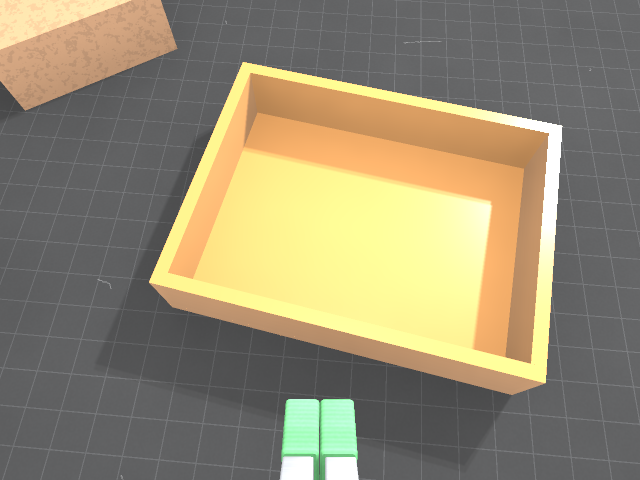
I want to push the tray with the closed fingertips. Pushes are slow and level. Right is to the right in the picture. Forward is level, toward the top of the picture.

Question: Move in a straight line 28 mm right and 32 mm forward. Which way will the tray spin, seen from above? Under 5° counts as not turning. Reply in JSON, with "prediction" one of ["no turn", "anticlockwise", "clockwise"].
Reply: {"prediction": "anticlockwise"}

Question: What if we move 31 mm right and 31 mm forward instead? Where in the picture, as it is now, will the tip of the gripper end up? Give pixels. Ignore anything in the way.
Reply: (429, 312)

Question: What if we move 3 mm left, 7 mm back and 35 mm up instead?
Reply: (301, 458)

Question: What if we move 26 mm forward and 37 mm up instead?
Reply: (319, 288)

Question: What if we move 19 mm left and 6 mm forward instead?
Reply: (248, 402)
